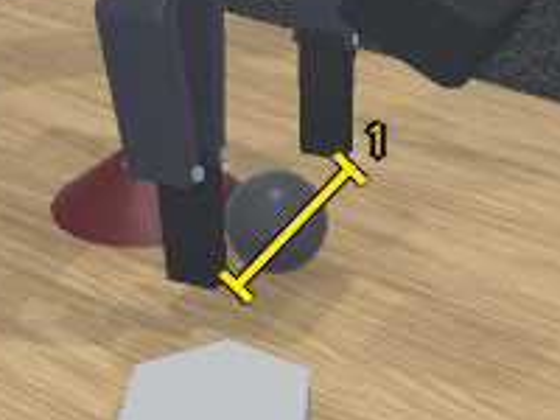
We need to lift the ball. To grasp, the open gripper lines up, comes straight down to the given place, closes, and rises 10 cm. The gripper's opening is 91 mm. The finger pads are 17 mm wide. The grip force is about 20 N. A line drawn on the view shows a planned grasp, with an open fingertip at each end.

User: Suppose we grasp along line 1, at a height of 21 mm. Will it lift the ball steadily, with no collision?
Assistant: Yes
